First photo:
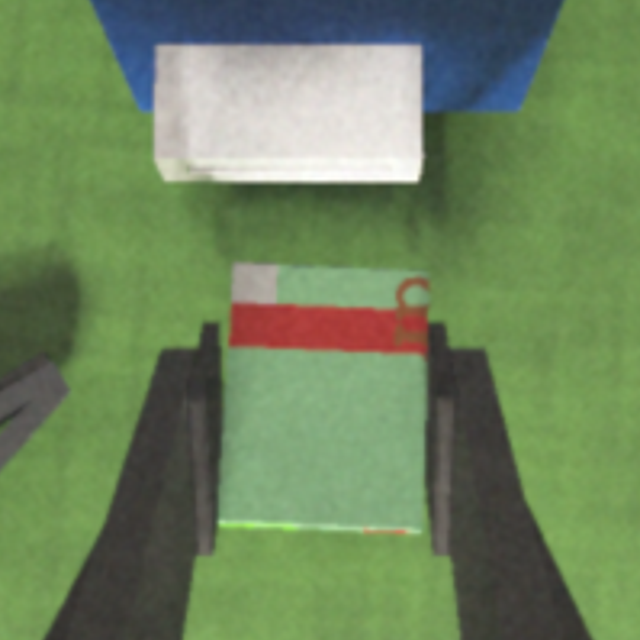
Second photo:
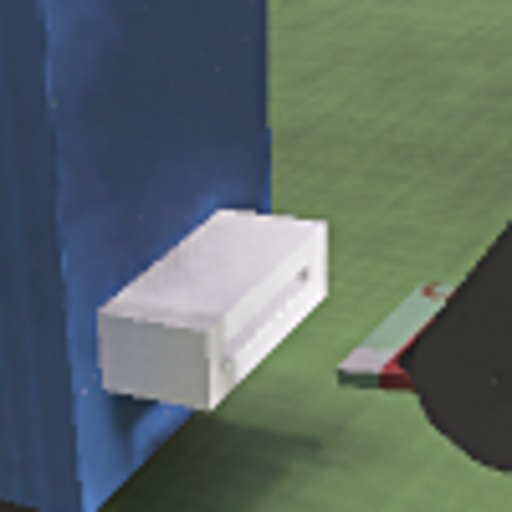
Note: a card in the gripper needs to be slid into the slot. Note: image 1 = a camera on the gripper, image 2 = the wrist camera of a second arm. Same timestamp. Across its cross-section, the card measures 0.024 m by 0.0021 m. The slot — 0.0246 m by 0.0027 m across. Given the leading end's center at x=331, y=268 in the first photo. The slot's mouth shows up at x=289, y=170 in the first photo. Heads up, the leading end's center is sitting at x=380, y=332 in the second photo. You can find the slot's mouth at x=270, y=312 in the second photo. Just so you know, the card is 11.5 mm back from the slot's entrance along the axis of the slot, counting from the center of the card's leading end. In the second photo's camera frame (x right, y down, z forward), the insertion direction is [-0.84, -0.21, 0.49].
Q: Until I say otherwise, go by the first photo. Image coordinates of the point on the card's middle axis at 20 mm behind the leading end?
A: x=324, y=428
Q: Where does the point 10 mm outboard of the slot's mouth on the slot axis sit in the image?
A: x=289, y=251
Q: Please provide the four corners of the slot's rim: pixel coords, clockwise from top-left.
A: x=187, y=167, x=390, y=167, x=389, y=173, x=190, y=173
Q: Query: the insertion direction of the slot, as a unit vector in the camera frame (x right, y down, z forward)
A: [0.00, -0.99, 0.11]
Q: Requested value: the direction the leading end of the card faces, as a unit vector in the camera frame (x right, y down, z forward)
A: [0.04, -0.97, 0.23]
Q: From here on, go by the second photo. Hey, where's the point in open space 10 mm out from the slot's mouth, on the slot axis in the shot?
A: x=351, y=326
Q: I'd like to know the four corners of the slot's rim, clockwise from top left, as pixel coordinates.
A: x=223, y=347, x=312, y=261, x=312, y=281, x=223, y=368
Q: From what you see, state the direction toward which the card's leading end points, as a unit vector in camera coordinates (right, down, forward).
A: [-0.80, -0.13, 0.58]
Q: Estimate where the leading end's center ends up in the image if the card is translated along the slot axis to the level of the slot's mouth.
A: x=288, y=317
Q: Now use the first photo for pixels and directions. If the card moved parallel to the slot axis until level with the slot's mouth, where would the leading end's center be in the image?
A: x=331, y=177
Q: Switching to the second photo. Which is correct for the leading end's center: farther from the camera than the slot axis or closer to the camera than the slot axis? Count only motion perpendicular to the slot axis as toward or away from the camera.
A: Farther
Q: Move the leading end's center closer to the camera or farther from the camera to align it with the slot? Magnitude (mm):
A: 5.9 mm closer
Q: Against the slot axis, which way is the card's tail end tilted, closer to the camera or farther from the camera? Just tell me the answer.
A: Closer
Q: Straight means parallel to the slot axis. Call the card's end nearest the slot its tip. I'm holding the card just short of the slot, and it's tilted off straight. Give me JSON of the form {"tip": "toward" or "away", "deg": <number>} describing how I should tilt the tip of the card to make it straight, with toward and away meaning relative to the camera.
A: {"tip": "toward", "deg": 5}
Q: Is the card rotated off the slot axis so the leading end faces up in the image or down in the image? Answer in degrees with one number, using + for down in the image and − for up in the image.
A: 5
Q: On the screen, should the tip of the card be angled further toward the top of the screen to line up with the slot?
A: Yes
